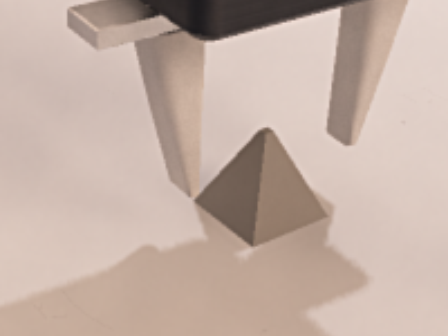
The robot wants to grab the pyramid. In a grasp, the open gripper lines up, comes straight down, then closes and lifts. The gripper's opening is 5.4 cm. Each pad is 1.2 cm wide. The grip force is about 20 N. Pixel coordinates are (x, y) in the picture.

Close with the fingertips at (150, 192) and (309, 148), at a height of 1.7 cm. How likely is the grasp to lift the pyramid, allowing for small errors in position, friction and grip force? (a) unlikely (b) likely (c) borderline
c
